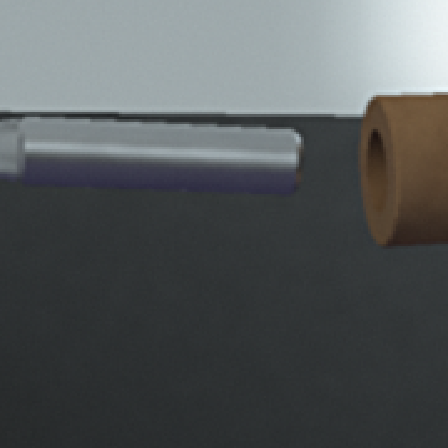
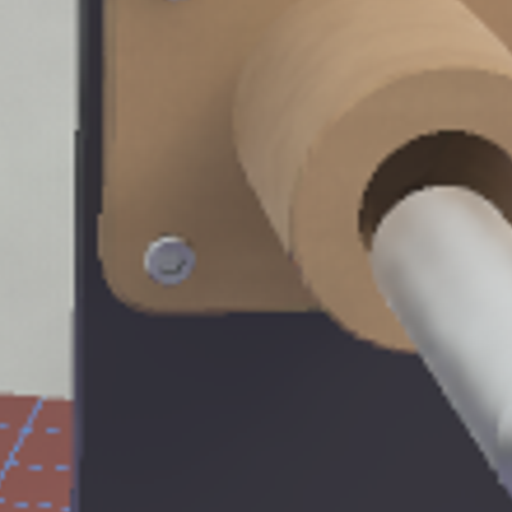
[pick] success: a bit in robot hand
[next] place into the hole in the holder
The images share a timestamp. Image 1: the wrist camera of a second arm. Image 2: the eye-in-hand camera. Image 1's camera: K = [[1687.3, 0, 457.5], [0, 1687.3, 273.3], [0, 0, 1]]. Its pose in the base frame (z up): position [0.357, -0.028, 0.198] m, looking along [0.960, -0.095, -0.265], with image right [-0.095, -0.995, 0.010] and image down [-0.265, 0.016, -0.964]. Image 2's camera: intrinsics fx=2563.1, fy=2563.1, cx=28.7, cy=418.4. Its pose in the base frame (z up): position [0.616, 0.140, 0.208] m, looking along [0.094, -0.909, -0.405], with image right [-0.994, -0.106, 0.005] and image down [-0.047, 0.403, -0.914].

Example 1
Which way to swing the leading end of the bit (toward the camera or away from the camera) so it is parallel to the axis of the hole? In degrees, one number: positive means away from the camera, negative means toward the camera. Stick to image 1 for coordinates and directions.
1

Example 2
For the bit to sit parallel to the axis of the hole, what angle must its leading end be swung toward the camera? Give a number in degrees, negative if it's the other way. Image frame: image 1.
-1

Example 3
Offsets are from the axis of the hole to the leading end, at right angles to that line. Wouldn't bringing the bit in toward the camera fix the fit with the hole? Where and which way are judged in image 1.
Yes

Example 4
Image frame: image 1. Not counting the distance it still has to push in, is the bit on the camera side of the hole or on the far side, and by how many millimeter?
On the far side, 3 mm.

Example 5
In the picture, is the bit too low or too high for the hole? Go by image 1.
It's too high in the picture.

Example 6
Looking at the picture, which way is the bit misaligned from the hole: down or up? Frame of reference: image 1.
Up

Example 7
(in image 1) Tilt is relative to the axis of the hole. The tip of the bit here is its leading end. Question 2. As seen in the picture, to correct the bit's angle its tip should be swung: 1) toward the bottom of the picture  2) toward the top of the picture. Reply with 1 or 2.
2

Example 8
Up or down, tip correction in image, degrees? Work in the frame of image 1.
Up 5°
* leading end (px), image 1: [297, 162]
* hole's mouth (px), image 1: [377, 171]
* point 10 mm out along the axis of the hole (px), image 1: [311, 175]
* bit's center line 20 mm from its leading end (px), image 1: [162, 157]
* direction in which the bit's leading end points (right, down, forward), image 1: [0.96, 0.03, 0.26]
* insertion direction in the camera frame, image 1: [0.96, -0.07, 0.28]
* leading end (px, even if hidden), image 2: [437, 251]
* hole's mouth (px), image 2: [443, 212]
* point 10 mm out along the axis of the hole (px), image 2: [477, 260]
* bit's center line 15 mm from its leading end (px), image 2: [485, 313]
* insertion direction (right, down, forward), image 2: [-0.09, -0.40, 0.91]
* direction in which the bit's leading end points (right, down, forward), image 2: [-0.05, -0.33, 0.94]
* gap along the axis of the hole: 11 mm
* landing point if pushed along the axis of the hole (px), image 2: [401, 197]
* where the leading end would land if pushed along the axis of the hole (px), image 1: [371, 159]

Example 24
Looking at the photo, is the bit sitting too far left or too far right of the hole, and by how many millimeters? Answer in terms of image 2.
Too far left, 3 mm

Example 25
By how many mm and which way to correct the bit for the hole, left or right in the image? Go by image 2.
3 mm right
